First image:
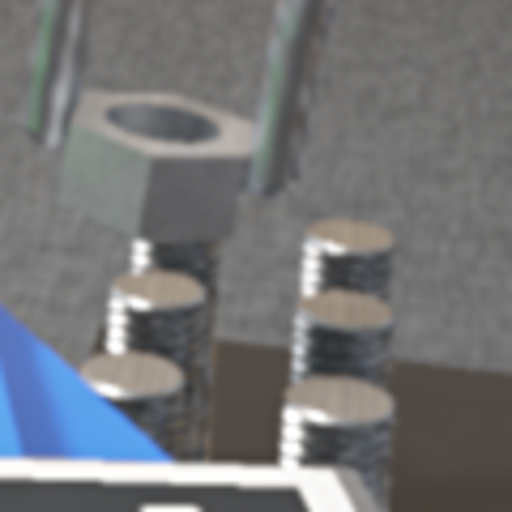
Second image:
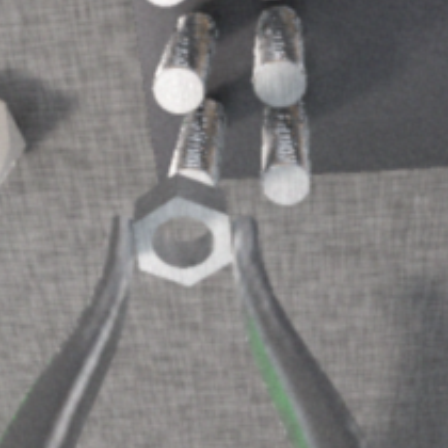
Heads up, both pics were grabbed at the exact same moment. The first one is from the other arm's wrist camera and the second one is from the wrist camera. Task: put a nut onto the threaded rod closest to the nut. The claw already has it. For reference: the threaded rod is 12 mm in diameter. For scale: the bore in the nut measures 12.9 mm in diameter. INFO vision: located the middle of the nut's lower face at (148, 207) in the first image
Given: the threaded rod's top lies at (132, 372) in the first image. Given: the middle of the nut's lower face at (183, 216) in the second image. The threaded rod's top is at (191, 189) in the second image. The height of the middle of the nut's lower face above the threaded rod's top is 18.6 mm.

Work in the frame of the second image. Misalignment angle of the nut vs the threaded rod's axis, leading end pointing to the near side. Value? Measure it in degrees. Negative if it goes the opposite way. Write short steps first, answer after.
If it were straight, the nut would be seen about 33° from end-on
It's seen about 32° from end-on
Its tail end leans 33 - 32 = 1° to the near side, so its leading end points to the far side
=> -1

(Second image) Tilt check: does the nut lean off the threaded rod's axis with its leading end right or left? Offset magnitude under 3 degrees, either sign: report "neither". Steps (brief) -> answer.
Leading end at (183, 216)
10 mm back along its center line: (183, 242)
If it were straight, that would be at (177, 242)
The difference has a component of 5.3 px right
At about 4.91 px/mm, that's 5.3 / 4.91 = 1.1 mm
Its tail end leans asin(1.1 / 10) = 6° that way, so its leading end points left
=> Left

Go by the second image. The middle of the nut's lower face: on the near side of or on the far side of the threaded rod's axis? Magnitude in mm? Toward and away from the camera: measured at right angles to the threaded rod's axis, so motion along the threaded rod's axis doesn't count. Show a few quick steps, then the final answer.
The second image: leading end at (183, 216), threaded rod at (191, 189)
The first image: leading end at (148, 207), threaded rod at (132, 372)
Let g be the gap along the axis, d the offset away from the second image's camera, and s the offset to the right in the second image
s ≈ -0.6 mm
In the second image it looks 6.0 mm out along the axis: 0.51 g + 0.86 d = 6.0
In the first image it looks 18.6 mm out along the axis: 0.91 g - 0.39 d - 0.16 s = 18.6
Solving: g = 18.6 mm, d = -4.1 mm
=> 4.1 mm to the near side

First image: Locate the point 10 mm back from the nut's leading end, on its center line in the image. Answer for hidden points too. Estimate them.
(162, 124)

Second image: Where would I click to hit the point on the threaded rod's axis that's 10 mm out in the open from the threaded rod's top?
(187, 211)

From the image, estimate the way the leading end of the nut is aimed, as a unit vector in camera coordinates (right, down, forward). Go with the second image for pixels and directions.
[0.00, -0.43, 0.90]

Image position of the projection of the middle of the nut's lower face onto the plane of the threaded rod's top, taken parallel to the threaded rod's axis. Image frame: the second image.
(192, 174)

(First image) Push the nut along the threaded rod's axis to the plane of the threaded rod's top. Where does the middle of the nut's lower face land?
(141, 357)

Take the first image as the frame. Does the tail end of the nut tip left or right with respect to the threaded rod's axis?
Right

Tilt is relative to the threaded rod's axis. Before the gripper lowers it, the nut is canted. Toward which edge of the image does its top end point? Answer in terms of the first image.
Right
